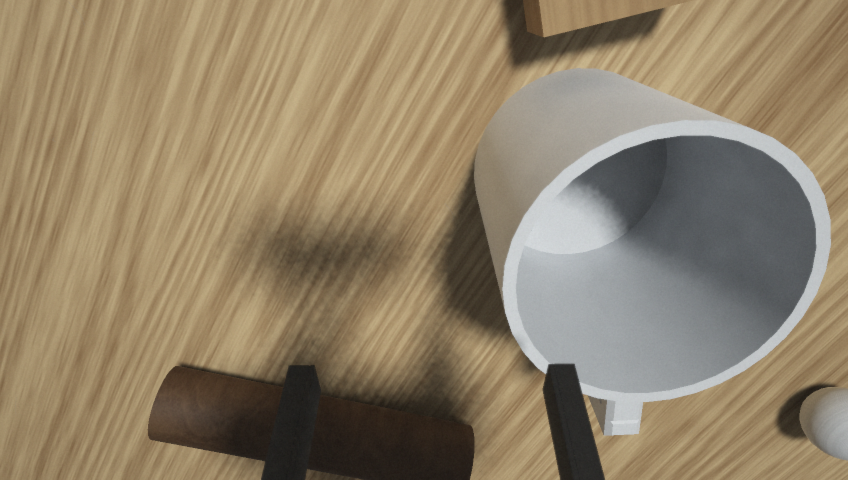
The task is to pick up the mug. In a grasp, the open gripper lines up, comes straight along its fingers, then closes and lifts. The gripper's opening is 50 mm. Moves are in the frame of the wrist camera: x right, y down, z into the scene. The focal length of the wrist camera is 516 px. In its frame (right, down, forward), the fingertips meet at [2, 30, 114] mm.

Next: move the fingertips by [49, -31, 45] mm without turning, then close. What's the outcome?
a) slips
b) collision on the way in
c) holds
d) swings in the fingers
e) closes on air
b

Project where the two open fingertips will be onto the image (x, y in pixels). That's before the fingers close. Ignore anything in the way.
[508, 239] and [671, 238]

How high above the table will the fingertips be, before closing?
70 mm

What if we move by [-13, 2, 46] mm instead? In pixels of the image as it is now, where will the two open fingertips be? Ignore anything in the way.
[306, 345] and [467, 344]

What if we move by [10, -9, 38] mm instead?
[379, 312] and [549, 310]
